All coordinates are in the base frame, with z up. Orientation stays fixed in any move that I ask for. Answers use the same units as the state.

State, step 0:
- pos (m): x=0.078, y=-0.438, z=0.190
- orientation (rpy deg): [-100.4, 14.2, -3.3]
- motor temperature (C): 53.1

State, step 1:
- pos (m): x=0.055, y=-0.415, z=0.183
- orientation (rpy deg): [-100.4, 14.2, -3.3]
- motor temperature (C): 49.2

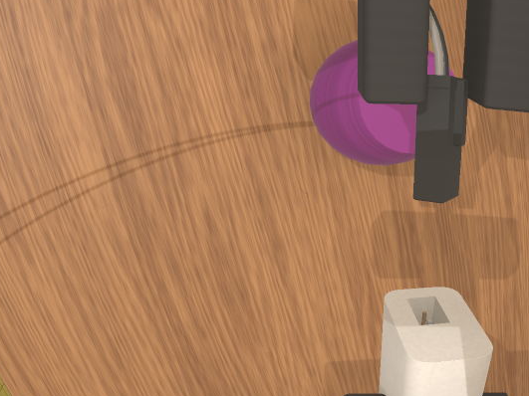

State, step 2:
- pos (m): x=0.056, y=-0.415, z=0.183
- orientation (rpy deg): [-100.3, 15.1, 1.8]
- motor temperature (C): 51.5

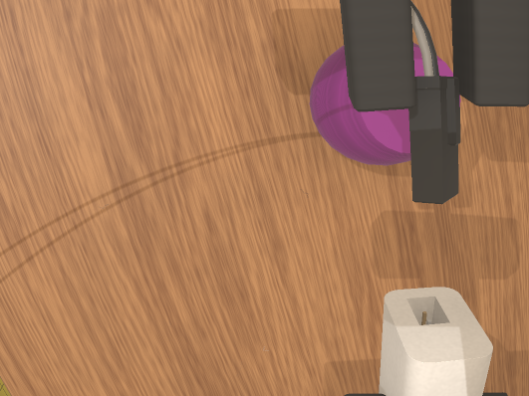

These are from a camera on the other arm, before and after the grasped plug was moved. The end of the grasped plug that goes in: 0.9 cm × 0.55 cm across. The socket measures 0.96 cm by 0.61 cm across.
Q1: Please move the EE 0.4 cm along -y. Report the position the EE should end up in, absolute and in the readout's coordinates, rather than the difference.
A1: x=0.056, y=-0.419, z=0.183
